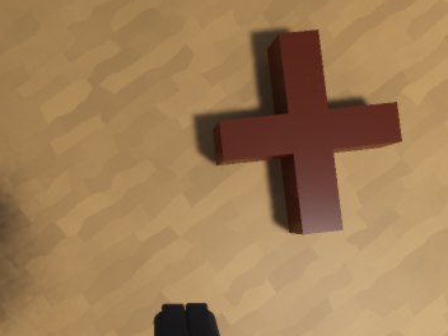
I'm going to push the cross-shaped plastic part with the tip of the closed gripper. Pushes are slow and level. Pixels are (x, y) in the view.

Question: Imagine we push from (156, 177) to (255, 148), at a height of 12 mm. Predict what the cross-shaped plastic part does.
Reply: It slides along with almost no turn.
